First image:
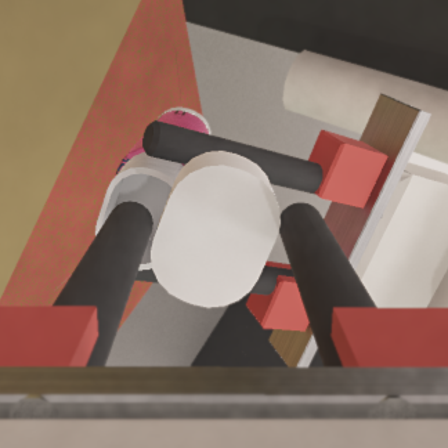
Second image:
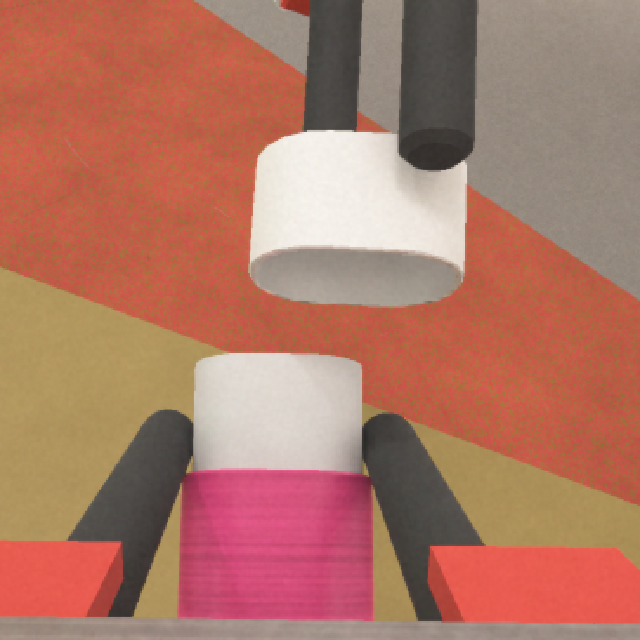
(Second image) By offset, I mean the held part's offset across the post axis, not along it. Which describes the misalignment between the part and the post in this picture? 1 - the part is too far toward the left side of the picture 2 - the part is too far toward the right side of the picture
2

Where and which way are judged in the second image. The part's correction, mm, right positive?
-14 mm

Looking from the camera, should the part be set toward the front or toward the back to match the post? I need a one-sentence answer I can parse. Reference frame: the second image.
It should be set toward the back.

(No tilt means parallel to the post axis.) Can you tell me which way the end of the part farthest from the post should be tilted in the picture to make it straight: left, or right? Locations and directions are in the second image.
Left
